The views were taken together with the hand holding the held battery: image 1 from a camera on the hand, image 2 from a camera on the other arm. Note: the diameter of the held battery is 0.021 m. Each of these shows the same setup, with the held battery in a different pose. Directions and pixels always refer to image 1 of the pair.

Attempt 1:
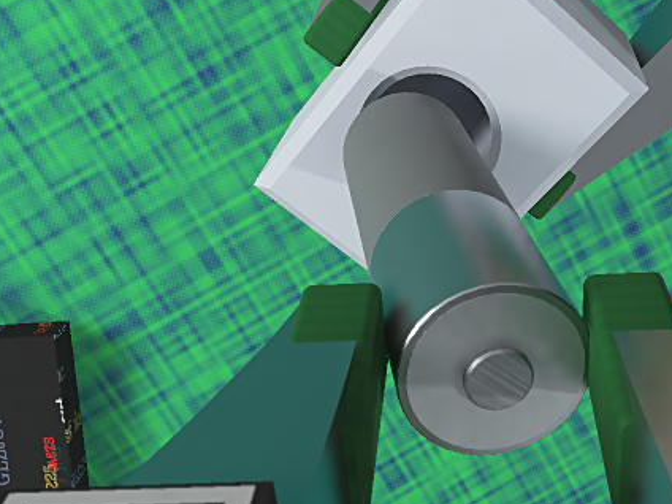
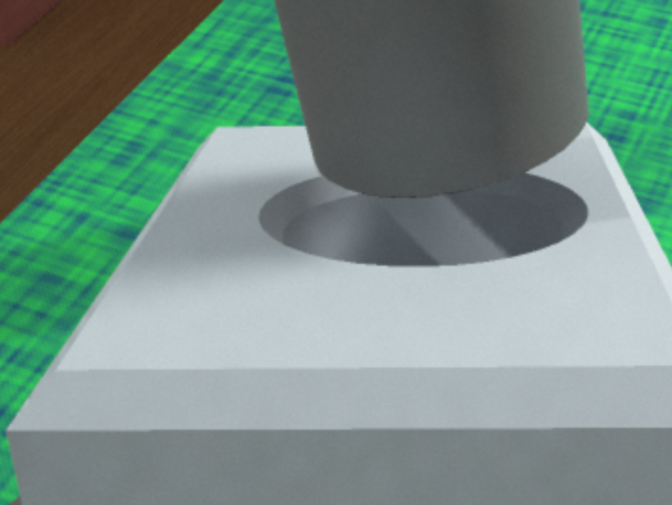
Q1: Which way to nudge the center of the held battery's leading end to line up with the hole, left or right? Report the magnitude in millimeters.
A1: 3.2 mm right
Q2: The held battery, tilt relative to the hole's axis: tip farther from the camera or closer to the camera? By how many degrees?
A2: 5 degrees farther
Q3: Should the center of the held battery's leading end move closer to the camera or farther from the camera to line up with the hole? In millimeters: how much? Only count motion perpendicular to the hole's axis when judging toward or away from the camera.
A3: 1.8 mm closer
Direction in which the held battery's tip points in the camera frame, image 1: [-0.18, -0.47, 0.86]

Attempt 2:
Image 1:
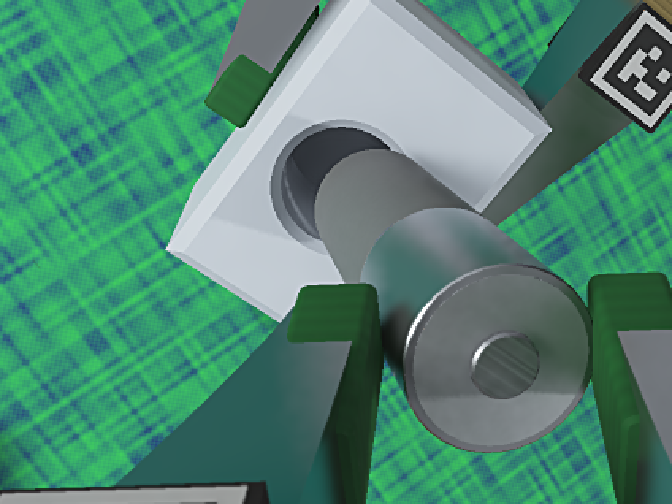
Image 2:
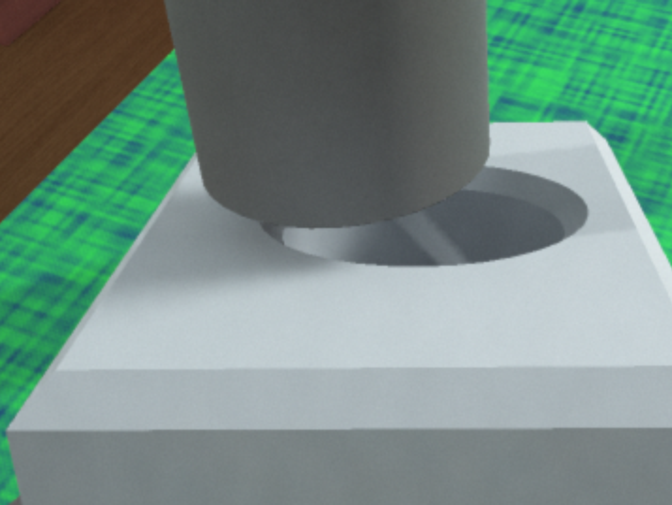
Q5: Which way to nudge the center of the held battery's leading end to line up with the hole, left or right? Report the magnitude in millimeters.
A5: 5.4 mm left
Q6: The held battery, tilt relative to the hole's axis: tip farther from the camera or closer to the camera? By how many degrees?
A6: 7 degrees farther
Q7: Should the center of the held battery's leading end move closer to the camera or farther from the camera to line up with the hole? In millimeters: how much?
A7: 2.1 mm closer
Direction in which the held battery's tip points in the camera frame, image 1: [-0.26, -0.32, 0.91]

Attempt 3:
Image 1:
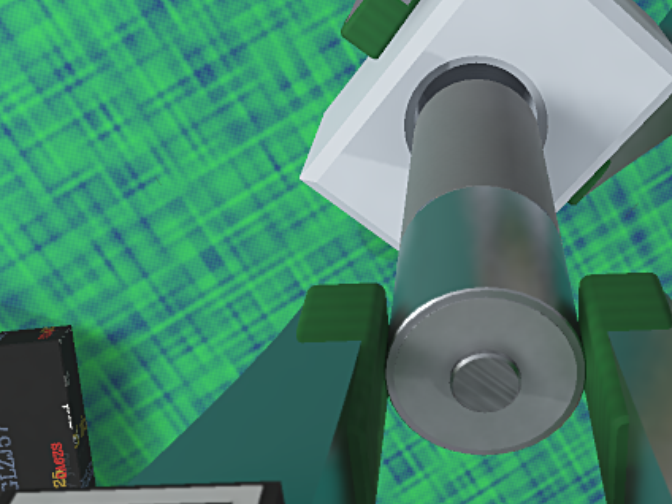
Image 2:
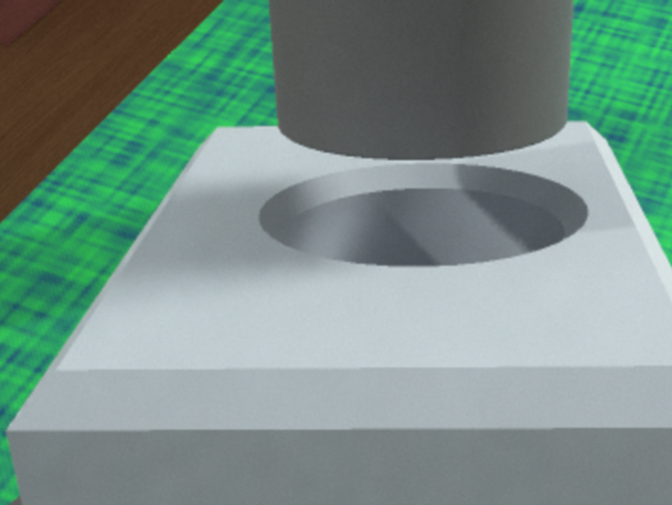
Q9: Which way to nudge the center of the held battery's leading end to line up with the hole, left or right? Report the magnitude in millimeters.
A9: 0.0 mm
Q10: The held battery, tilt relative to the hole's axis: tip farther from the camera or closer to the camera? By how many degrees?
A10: 0 degrees
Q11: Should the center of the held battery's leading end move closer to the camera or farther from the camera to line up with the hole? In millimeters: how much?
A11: 0.0 mm
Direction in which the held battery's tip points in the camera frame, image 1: [0.01, -0.51, 0.86]

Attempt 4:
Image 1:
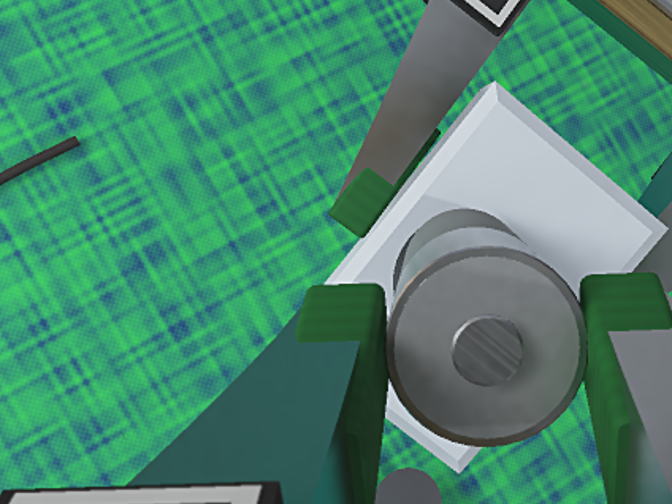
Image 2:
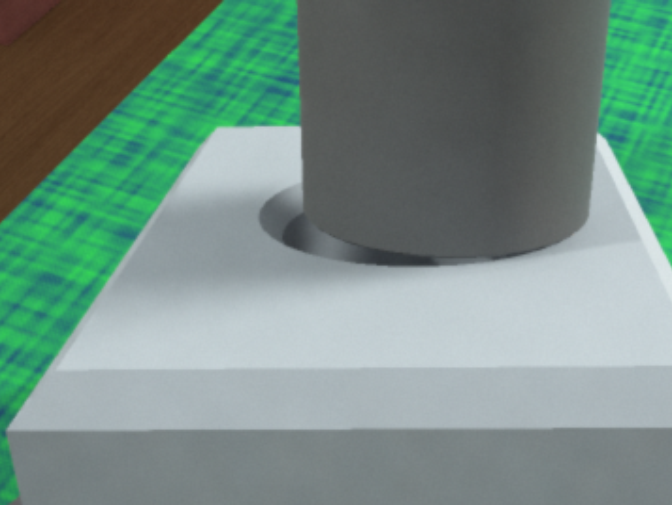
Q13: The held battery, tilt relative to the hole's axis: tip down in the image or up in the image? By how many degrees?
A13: 2 degrees down
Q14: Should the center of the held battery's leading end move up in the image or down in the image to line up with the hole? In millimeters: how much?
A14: 2.7 mm down
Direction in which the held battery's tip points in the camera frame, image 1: [-0.02, -0.16, 0.99]

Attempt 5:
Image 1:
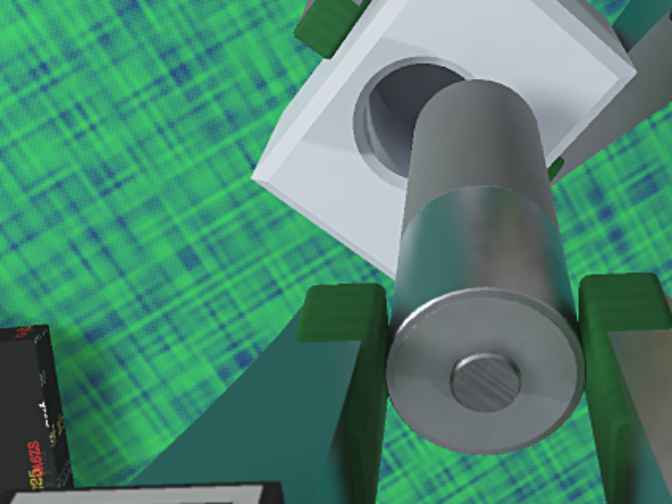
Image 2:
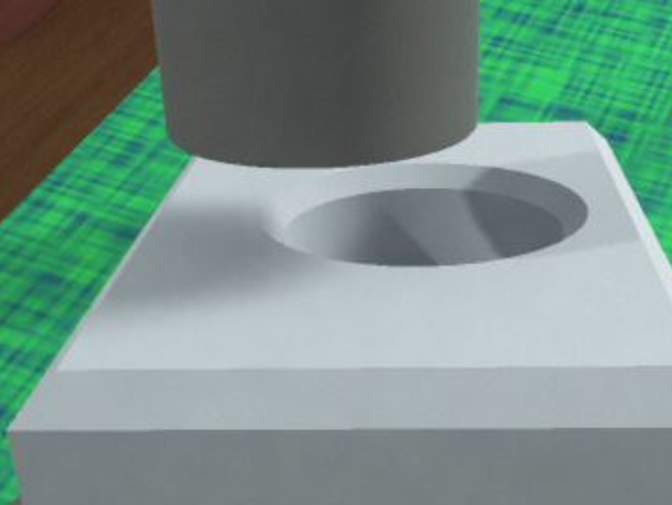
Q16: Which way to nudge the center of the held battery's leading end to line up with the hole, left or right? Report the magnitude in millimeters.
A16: 9.0 mm left
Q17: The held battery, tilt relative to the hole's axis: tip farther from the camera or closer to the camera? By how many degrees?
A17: 0 degrees
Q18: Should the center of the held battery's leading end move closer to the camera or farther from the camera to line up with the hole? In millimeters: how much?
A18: 0.6 mm farther
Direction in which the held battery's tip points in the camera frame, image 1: [0.01, -0.51, 0.86]

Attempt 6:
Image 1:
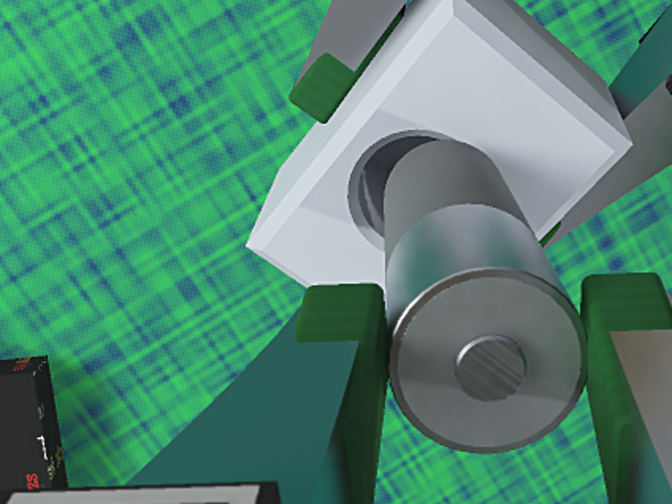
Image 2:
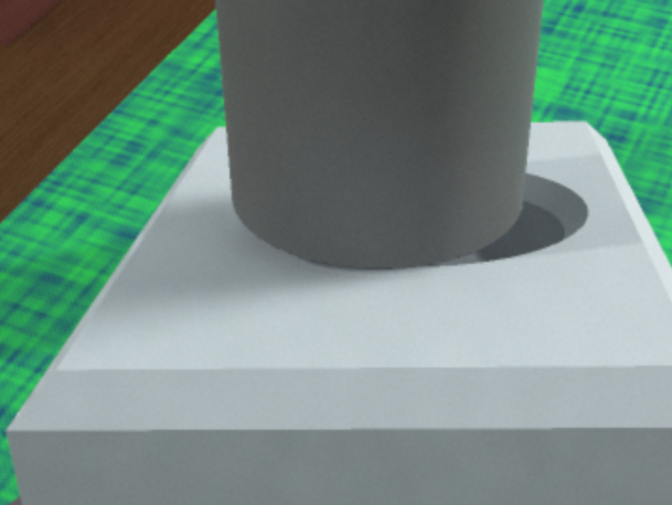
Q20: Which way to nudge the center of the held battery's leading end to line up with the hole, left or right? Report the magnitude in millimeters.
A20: 4.5 mm left
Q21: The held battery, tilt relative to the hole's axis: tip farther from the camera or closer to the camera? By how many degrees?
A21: 10 degrees farther
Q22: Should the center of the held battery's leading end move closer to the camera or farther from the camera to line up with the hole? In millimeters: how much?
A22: 0.8 mm farther
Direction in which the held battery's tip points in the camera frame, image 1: [-0.07, -0.35, 0.93]
